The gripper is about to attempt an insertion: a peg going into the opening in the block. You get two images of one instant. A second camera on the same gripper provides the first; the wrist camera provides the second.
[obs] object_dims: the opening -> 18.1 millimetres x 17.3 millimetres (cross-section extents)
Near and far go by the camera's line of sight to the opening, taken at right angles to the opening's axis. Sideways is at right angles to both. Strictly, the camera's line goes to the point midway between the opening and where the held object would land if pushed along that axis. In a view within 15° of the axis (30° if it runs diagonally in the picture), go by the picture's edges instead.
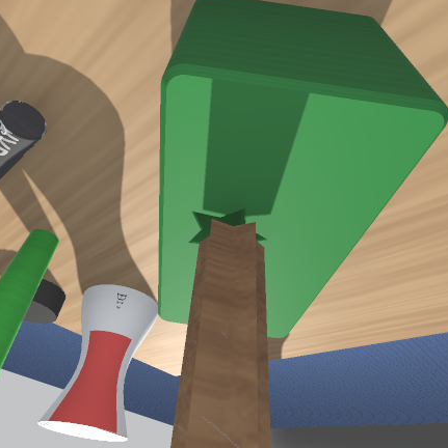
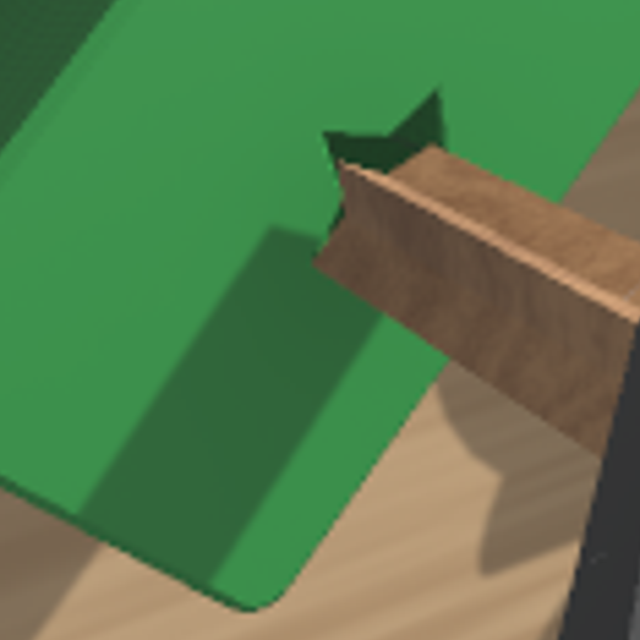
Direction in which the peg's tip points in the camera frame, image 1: [0.11, -0.70, 0.71]
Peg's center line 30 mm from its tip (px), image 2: (586, 337)
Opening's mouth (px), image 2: (399, 194)
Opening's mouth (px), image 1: (224, 233)
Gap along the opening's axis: 3.3 mm

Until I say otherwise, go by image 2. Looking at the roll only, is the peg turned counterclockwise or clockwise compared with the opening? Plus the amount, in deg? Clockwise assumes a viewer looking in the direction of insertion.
Clockwise, 11°

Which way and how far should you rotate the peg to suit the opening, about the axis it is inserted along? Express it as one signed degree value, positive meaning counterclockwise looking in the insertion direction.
+11°
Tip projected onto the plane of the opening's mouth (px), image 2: (369, 212)
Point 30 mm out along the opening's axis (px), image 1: (213, 376)
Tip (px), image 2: (387, 222)
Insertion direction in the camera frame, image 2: [-0.54, -0.26, 0.80]

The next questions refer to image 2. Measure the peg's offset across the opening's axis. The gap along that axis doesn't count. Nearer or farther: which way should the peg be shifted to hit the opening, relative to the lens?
Farther

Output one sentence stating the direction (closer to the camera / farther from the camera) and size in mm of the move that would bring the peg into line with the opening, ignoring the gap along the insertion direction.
Move it 1.8 mm farther from the camera.
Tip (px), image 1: (232, 238)
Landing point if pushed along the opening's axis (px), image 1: (232, 226)
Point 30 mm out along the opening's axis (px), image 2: (595, 300)

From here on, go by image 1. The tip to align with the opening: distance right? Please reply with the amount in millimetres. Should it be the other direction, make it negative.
-1.8

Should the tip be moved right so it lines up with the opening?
No
